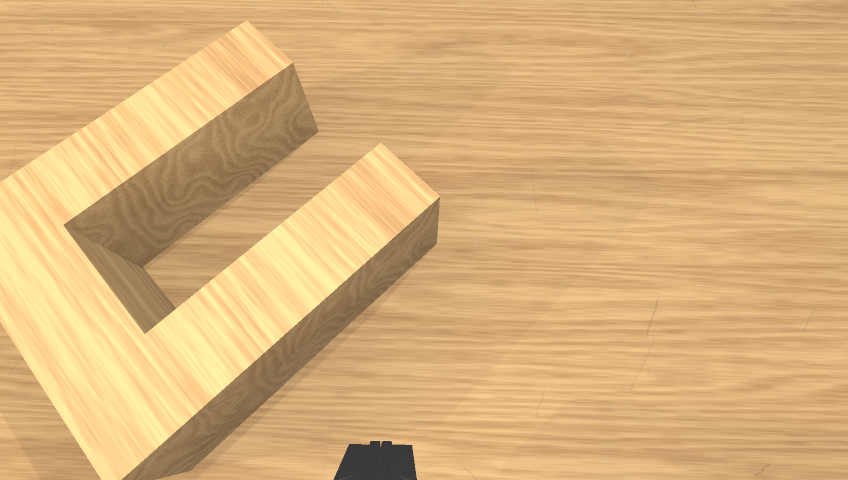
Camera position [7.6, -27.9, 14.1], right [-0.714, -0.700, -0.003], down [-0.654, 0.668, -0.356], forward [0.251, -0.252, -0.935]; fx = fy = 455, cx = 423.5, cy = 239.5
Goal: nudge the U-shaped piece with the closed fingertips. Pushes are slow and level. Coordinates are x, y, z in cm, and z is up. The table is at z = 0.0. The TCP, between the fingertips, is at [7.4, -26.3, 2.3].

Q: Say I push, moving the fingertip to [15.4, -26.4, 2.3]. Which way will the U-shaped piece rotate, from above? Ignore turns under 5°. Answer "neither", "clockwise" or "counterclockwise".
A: neither

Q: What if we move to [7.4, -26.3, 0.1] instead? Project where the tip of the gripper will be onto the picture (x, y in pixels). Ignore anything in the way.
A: [388, 463]
